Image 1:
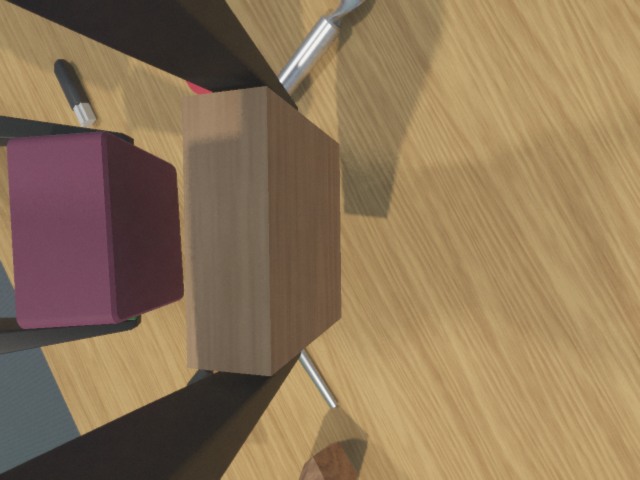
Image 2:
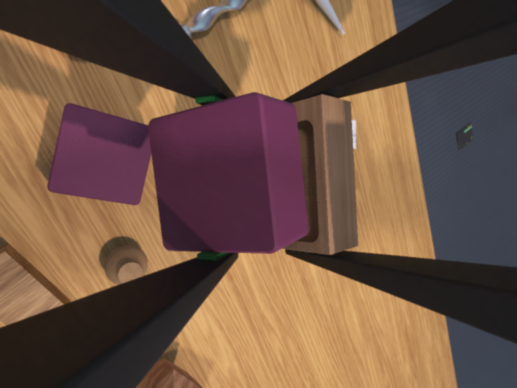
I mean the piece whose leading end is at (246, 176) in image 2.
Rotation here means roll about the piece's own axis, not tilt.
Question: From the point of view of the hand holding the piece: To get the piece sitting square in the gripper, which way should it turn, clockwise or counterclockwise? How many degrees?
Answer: Clockwise, 5 degrees

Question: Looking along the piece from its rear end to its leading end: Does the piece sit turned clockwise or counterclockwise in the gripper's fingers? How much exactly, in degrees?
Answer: Counterclockwise, 5 degrees

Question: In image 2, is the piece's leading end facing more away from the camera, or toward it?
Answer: Away
